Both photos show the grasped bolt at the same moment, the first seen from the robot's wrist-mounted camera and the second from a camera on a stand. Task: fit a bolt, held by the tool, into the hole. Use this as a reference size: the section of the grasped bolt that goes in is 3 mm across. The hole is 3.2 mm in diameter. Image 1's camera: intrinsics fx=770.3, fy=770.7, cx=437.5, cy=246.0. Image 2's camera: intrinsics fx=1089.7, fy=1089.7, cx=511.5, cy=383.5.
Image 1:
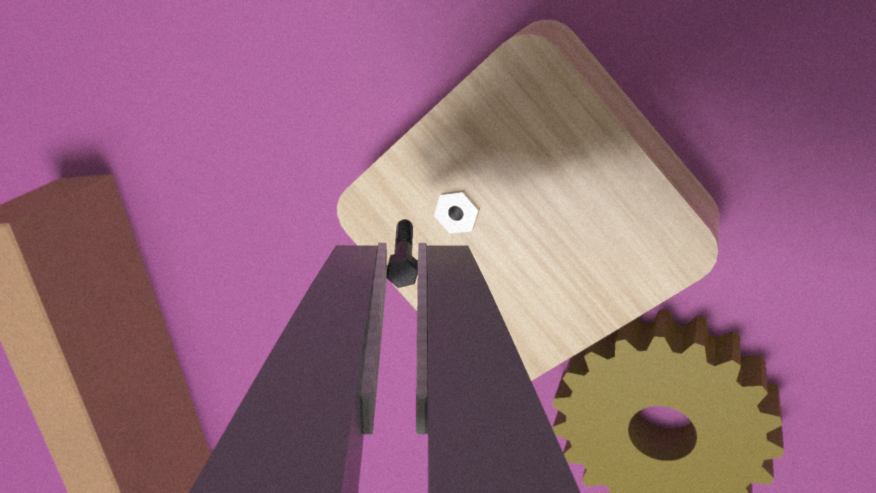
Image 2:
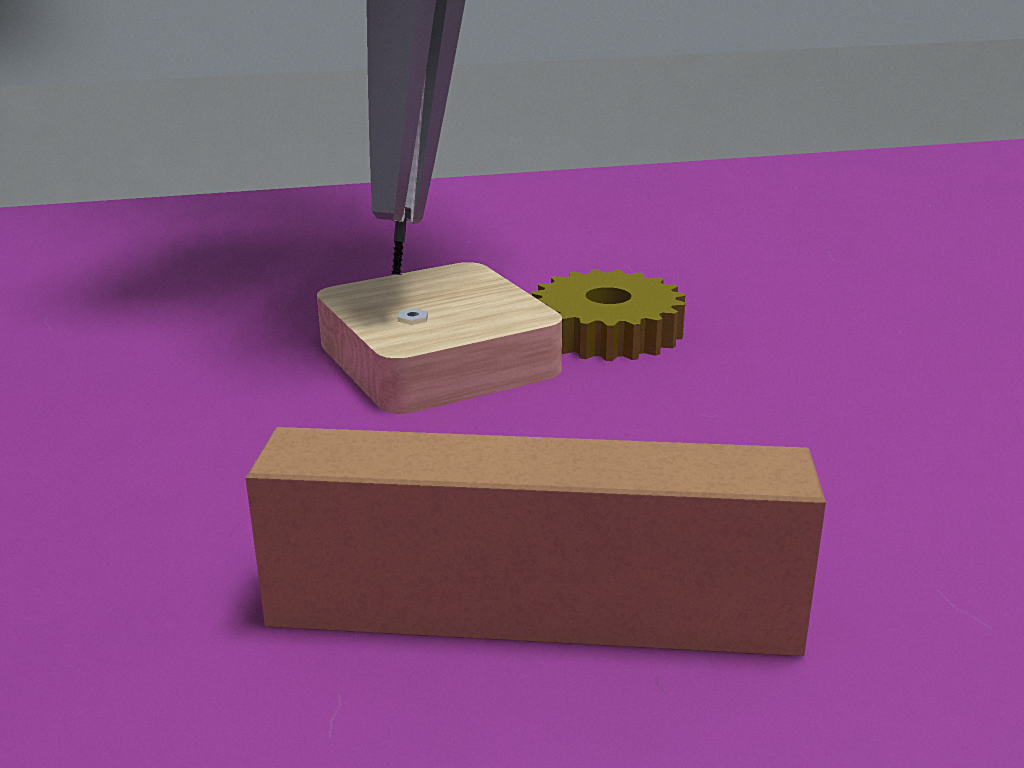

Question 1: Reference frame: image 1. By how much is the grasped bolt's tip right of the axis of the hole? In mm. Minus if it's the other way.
-5
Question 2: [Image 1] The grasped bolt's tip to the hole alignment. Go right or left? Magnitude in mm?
5 mm right
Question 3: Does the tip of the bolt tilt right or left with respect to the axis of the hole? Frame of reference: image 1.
left
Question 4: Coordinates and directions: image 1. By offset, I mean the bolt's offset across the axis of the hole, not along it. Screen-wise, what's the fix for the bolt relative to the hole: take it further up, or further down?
Take it further down on the screen.
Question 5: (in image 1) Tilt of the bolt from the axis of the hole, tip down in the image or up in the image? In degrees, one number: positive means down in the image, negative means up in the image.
-1
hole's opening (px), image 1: (455, 213)
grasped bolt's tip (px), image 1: (404, 226)
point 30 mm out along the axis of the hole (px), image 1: (395, 286)
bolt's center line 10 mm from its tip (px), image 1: (403, 252)
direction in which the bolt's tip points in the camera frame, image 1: [-0.02, -0.44, 0.90]
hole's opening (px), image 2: (412, 314)
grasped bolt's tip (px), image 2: (396, 274)
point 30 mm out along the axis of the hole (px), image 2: (407, 205)
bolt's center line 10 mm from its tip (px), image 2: (399, 236)
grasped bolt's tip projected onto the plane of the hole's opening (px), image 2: (398, 320)
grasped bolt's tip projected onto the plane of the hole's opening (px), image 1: (429, 200)
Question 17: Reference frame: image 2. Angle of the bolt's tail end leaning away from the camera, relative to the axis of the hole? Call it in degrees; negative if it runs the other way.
+19
